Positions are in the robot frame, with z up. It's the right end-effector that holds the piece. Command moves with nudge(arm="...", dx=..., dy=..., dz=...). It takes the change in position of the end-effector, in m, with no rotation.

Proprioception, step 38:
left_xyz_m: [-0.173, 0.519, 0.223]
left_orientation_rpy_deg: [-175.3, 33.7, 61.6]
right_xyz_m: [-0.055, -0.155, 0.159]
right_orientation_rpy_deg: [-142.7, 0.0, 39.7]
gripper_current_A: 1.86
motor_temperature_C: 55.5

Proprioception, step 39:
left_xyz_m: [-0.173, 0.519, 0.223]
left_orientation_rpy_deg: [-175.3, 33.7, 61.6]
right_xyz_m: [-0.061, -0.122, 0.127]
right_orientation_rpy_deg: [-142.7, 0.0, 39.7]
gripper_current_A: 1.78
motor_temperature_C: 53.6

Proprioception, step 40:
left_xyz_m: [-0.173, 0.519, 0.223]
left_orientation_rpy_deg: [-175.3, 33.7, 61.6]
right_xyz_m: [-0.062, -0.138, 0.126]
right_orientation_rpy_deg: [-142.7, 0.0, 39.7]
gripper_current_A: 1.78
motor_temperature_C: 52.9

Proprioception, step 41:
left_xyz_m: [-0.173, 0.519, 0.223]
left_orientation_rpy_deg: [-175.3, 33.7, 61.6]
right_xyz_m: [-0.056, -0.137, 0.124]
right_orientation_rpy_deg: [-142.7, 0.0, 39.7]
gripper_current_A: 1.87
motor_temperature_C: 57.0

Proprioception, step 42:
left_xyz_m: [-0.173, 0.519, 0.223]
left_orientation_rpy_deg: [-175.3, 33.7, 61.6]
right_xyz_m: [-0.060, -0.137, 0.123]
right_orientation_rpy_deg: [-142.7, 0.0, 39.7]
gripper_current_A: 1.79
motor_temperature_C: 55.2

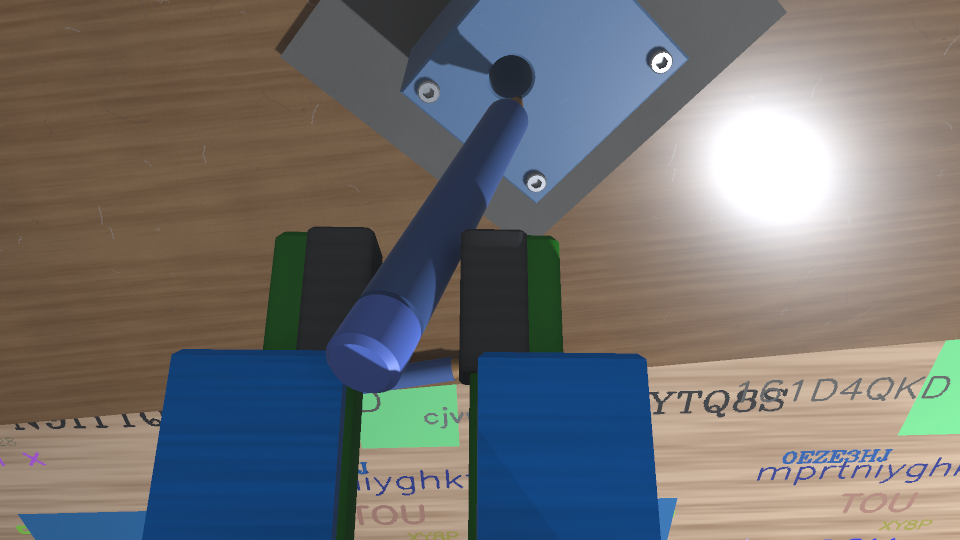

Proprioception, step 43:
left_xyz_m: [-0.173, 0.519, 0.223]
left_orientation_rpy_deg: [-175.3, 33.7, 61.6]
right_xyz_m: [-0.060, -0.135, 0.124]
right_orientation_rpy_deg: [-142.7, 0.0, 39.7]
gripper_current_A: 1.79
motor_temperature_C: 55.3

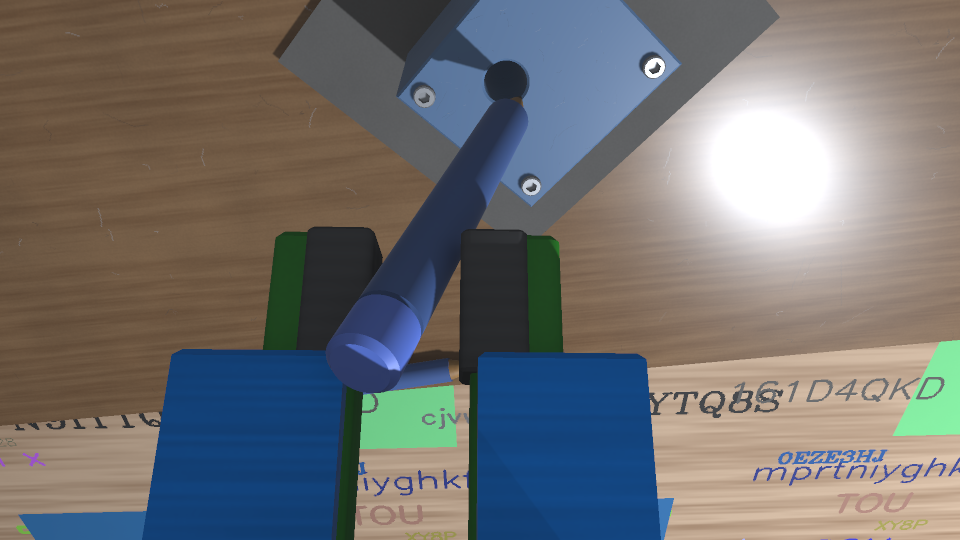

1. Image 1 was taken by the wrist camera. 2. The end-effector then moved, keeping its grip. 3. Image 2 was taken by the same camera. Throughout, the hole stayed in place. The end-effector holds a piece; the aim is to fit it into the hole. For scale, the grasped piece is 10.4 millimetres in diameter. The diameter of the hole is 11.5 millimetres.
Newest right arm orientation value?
[-142.7, 0.0, 39.7]

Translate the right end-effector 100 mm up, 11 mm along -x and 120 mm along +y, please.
nudge(arm="right", dx=-0.011, dy=0.120, dz=0.100)
